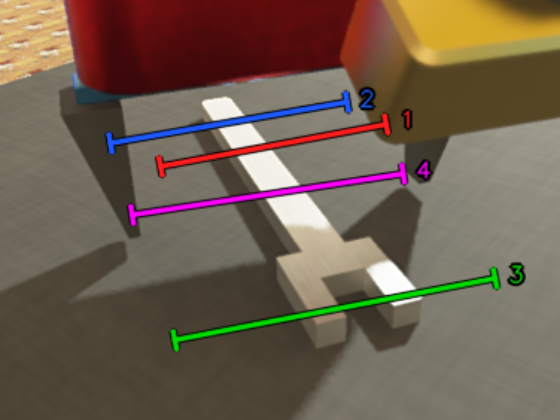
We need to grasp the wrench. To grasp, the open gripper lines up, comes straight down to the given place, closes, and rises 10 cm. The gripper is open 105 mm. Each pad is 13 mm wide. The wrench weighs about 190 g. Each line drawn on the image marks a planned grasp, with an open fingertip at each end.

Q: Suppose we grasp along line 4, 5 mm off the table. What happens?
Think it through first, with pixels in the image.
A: Open fingertips: (132, 214) and (403, 173)
Way in: clear.
The fingers overlap it by 4 mm from their tips.
Width at the pads: 15 mm
Once gripped, the pads press on it head-on.
Weight: about 190 g
Center of mass: (277, 193), 0 mm horizontally from the middle of where it's gripped
The pads can hold that.
Answer: It's held firmly, and lifts cleanly.
